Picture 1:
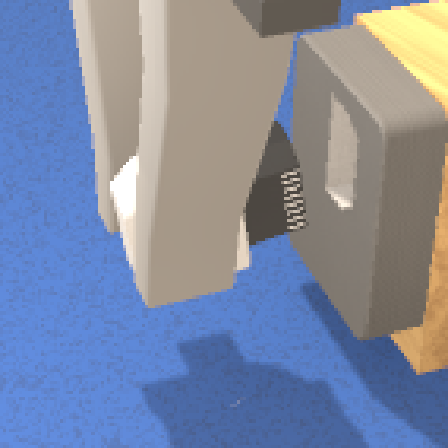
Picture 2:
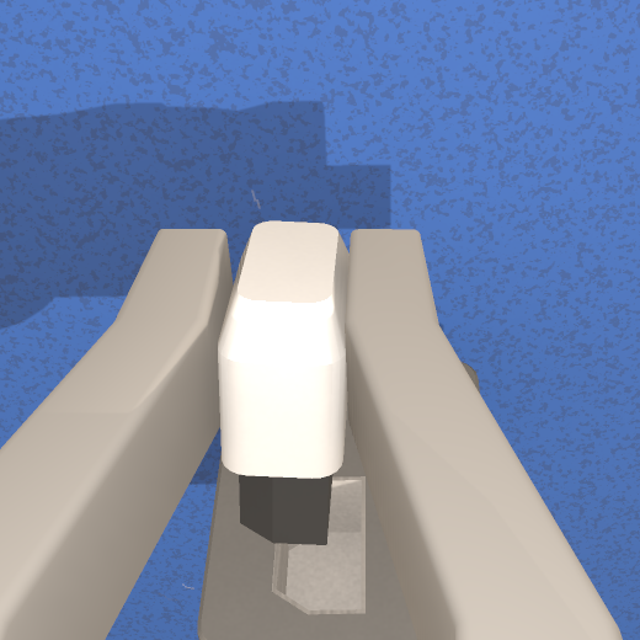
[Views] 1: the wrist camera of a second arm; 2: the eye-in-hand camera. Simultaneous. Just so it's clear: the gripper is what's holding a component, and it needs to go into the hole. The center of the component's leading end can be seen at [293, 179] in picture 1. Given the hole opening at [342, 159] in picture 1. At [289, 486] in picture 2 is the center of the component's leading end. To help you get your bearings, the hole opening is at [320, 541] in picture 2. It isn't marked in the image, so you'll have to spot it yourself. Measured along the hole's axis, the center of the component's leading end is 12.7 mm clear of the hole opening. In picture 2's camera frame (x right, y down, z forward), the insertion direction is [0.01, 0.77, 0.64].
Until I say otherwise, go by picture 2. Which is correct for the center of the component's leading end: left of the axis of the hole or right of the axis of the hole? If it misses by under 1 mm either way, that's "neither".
Left

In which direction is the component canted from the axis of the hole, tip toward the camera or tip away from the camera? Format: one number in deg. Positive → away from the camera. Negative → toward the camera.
-10

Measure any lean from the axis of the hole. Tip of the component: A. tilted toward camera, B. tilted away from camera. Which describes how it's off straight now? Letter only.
A
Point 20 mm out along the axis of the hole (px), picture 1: [253, 177]
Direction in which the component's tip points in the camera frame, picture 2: [-0.05, 0.87, 0.49]
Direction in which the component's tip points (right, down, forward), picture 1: [0.94, -0.30, 0.18]
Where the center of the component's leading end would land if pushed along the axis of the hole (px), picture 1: [349, 168]
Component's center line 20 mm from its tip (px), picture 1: [200, 209]
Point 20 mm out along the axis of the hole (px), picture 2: [313, 450]

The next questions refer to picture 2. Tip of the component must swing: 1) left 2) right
2
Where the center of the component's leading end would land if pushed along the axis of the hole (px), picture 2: [295, 542]

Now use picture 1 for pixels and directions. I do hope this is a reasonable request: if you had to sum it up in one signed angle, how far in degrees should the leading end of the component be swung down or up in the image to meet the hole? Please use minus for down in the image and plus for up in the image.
-6°

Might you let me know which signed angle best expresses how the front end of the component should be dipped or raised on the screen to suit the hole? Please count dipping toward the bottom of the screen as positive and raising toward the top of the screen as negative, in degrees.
+6°
